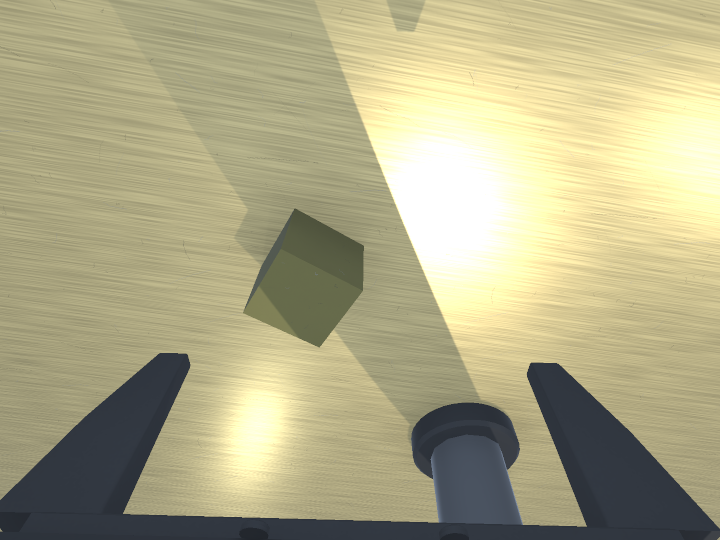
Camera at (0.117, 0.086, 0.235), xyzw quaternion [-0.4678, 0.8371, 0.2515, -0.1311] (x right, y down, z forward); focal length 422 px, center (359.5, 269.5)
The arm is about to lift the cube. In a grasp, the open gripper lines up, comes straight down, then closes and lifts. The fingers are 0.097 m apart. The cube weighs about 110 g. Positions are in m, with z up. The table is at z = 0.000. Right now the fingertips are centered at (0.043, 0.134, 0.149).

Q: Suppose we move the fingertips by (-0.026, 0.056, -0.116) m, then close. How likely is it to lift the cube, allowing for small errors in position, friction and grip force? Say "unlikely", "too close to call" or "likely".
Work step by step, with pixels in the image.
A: Open fingertips: (221, 279) and (388, 284)
Their height above the table: 0.033 m
Way in: clear.
The fingers overlap it by 0.016 m from their tips.
Width at the pads: 0.059 m
Once gripped, the pads press on it about 30° from head-on.
Weight: about 110 g
Center of mass: (307, 277), 0.004 m horizontally from the middle of where it's gripped
The pads can hold that.
Answer: likely

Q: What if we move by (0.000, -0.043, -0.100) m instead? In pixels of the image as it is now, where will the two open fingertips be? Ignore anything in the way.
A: (336, 165) and (550, 170)

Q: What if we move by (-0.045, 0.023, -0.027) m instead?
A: (249, 402) and (489, 408)
